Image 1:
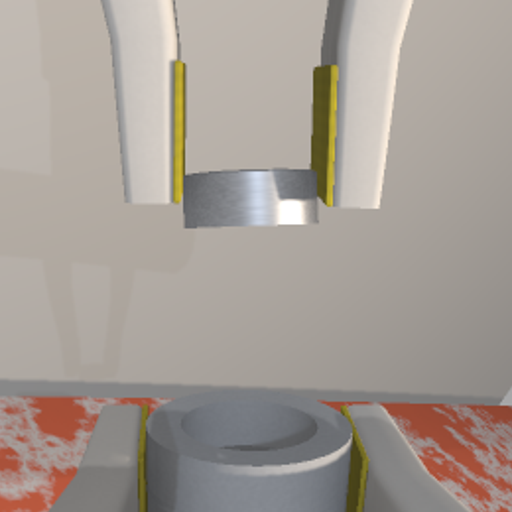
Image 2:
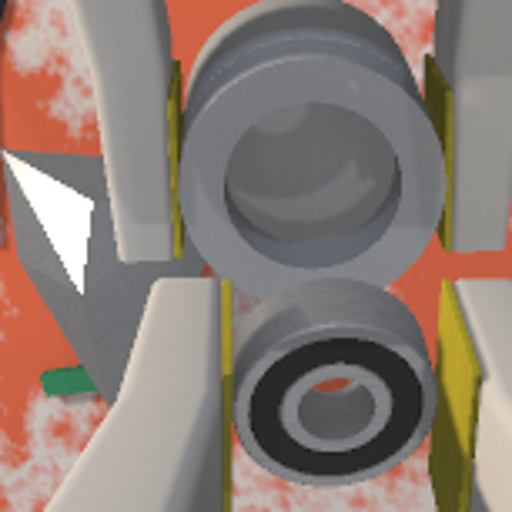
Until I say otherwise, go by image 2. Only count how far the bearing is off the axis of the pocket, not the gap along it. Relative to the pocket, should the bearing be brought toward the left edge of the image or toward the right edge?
It should be brought toward the right edge.

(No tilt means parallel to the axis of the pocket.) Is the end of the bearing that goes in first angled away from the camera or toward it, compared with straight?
toward

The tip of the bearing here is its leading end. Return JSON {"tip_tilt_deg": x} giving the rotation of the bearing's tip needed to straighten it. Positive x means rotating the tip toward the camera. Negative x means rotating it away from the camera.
{"tip_tilt_deg": -9}

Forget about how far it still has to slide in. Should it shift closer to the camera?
Yes

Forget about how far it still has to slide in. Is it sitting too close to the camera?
No

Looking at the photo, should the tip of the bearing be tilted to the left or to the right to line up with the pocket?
To the right.
